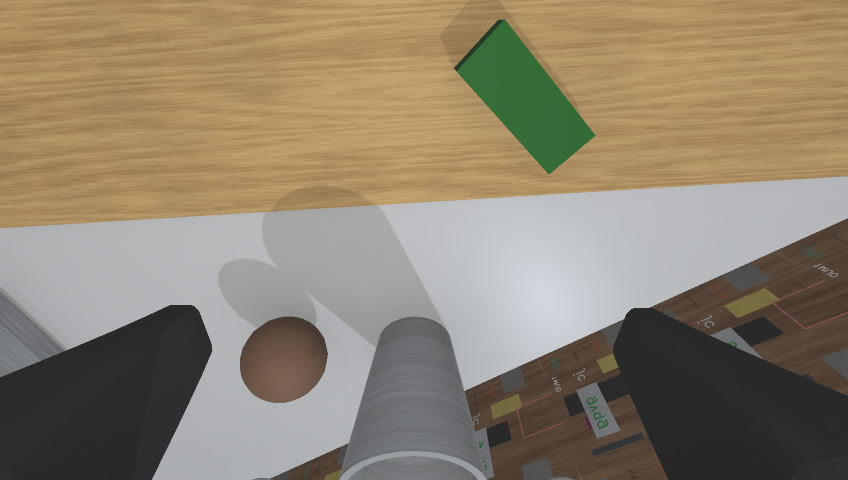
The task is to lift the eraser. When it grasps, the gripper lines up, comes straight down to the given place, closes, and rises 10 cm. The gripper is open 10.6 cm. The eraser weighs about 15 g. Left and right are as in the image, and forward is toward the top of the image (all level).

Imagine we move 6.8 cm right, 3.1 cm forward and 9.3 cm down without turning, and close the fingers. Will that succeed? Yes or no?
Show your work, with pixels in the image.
Open fingertips: (450, 120) and (690, 124)
Their height above the table: 0.6 cm
Way in: clear.
The fingers overlap it by 0.8 cm from their tips.
Width at the pads: 2.9 cm
Once gripped, the pads press on it head-on.
Weight: about 15 g
Center of mass: (525, 102), 1.2 cm horizontally from the middle of where it's gripped
The pads can hold that.
Answer: Yes

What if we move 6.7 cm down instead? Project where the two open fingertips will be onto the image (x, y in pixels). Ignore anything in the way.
(288, 212) and (542, 215)

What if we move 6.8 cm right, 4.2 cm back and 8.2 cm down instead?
(447, 273) and (652, 275)

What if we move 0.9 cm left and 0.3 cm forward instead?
(163, 319) and (586, 321)

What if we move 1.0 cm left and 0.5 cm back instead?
(173, 343) and (577, 345)

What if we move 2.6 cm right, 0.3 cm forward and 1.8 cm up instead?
(283, 377) and (781, 379)

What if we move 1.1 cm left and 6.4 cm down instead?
(258, 215) and (517, 218)

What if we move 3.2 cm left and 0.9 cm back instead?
(95, 353) and (494, 355)
